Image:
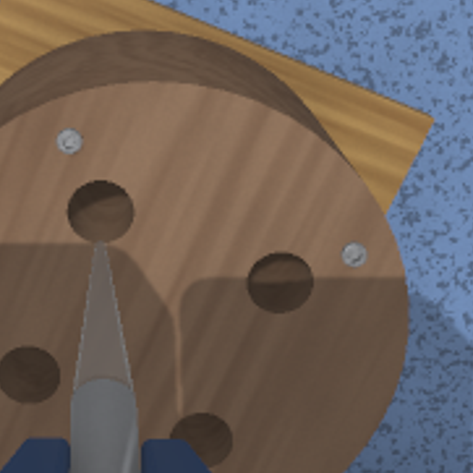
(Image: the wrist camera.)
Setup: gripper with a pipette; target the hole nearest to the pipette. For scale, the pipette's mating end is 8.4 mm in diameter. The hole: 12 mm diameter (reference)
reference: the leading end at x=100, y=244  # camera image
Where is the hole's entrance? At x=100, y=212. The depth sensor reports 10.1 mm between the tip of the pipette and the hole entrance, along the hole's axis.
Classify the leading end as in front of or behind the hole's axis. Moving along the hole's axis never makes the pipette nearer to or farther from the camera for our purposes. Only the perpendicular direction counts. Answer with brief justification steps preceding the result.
Leading end at x=100, y=244, hole at x=100, y=212
Gap along the axis ≈ 10.1 mm
Pushed straight in, it lands at x=100, y=222
Its miss has a component of 10.2 px away from the viewer
Scale that way ≈ 5.27 px/mm
Offset = 10.2 / 5.27 = 1.9 mm
=> behind

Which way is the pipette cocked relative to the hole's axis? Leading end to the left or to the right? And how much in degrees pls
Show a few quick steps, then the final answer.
Leading end at x=100, y=244
30 mm back along its center line: x=102, y=363
If it were straight, that would be at x=99, y=330
The difference has a component of 4.2 px to the right
At about 7.15 px/mm, that's 4.2 / 7.15 = 0.6 mm
Its rear end leans asin(0.6 / 30) = 1° that way, so its leading end points to the left
=> left, 1°

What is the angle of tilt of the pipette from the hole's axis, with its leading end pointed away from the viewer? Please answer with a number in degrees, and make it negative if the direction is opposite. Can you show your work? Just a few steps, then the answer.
If it were straight, the pipette would be seen about 23° from end-on
It's seen about 33° from end-on
Its rear end leans 33 - 23 = 10° away from the viewer, so its leading end points toward the viewer
=> -10

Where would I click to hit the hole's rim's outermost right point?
x=134, y=212

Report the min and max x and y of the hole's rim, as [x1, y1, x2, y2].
[67, 180, 134, 243]

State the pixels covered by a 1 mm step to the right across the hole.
5.6

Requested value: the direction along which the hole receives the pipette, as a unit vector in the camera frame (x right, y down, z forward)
[0.03, -0.24, 0.97]

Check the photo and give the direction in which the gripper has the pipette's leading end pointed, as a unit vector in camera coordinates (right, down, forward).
[0.01, -0.40, 0.92]

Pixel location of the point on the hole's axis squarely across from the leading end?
x=100, y=234
